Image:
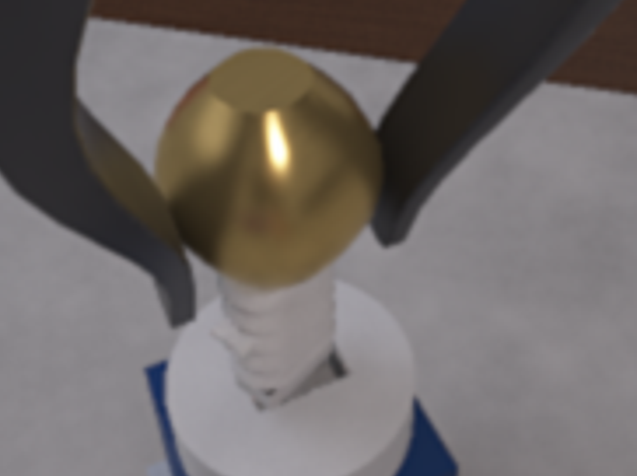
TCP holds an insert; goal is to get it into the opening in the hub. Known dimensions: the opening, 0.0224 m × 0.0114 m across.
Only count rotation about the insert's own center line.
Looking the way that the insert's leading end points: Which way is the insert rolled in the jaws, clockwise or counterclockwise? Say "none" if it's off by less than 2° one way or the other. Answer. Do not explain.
counterclockwise
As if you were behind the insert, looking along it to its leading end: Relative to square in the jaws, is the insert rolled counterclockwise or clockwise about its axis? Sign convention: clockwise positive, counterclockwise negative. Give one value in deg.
-24
